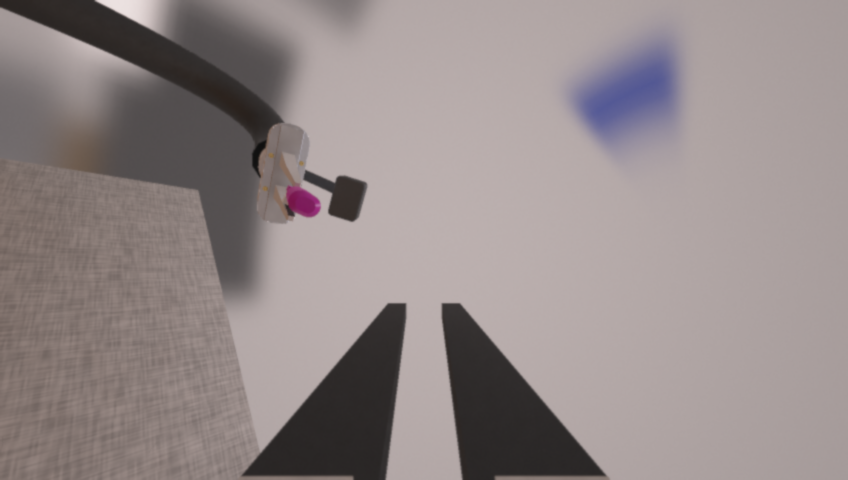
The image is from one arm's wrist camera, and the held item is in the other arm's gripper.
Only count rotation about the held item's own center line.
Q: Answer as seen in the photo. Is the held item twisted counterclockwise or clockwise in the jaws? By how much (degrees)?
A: 15° clockwise

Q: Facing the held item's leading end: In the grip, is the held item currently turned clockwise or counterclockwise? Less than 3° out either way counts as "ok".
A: Clockwise
